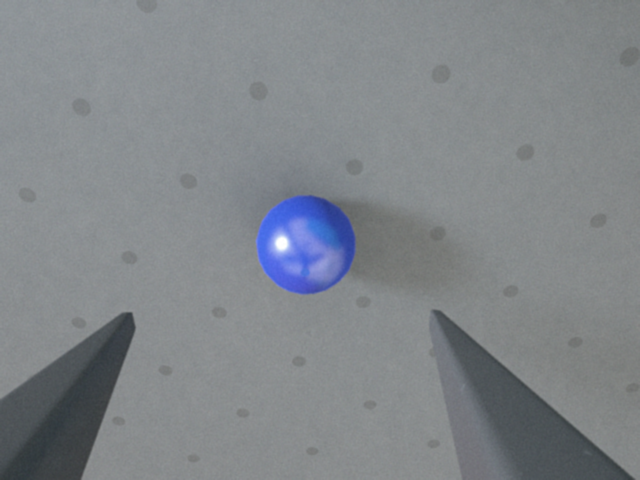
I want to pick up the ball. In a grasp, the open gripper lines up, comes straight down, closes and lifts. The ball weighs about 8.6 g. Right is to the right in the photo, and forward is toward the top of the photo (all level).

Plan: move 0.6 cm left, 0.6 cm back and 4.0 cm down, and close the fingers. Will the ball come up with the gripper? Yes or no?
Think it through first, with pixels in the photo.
Open fingertips: (156, 254) and (385, 252)
Their height above the table: 1.7 cm
Way in: clear.
The fingers overlap it by 1.4 cm from their tips.
Width at the pads: 2.9 cm
Once gripped, the pads press on it about 10° from head-on.
Weight: about 8.6 g
Center of mass: (306, 244), 0.2 cm horizontally from the middle of where it's gripped
The pads can hold that.
Answer: Yes
